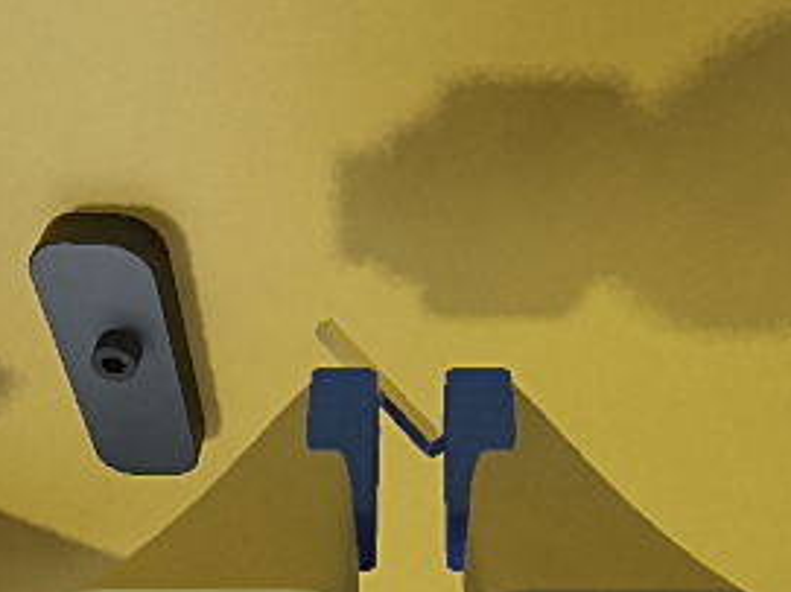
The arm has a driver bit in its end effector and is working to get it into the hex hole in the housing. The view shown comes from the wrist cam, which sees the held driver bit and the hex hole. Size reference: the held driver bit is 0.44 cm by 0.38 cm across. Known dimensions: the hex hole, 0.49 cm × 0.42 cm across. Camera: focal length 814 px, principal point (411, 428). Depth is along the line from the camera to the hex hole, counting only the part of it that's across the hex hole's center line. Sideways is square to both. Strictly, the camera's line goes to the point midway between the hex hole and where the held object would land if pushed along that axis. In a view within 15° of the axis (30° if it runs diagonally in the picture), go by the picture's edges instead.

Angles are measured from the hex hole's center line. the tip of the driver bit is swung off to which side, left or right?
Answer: left
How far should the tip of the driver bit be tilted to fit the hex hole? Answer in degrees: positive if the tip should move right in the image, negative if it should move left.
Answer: +32°
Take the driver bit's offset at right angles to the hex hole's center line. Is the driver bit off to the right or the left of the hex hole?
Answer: It's off to the right.
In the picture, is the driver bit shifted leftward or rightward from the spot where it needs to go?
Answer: It's shifted rightward.
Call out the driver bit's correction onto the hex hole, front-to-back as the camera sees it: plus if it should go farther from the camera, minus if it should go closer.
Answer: +25.8 mm
